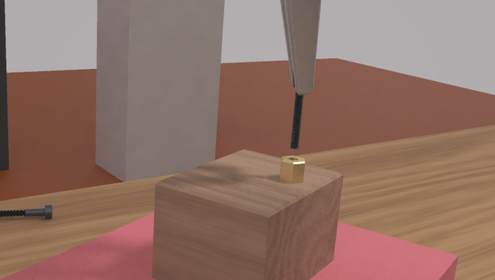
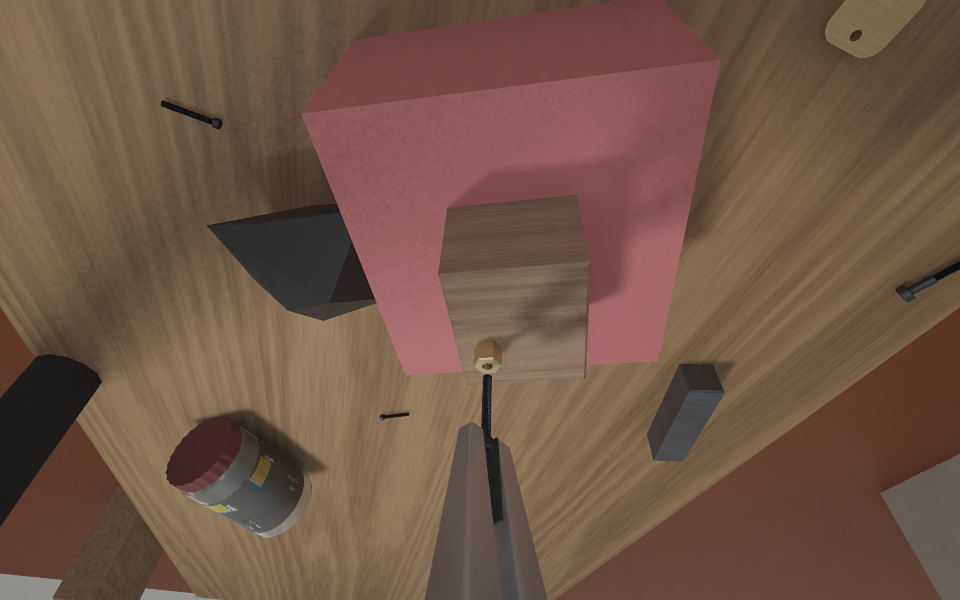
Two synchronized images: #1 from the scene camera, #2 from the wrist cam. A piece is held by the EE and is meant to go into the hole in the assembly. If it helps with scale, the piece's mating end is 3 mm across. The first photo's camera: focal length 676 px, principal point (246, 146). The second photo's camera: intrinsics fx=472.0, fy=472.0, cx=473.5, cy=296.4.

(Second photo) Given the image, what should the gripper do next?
It's lined up and straight, so slide it straight in.
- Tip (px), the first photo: (294, 148)
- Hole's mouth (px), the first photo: (293, 158)
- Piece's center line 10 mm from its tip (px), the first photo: (297, 119)
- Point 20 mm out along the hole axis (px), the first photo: (298, 101)
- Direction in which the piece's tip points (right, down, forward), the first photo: [-0.07, 0.96, 0.27]
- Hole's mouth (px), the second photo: (487, 366)
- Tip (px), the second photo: (487, 376)
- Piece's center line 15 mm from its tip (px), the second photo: (486, 418)
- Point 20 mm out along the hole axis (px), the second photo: (486, 421)
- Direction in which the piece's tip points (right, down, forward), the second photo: [0.04, -0.70, 0.71]
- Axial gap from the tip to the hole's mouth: 3.9 mm
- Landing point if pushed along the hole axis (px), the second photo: (487, 366)
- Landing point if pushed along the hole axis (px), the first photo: (293, 158)
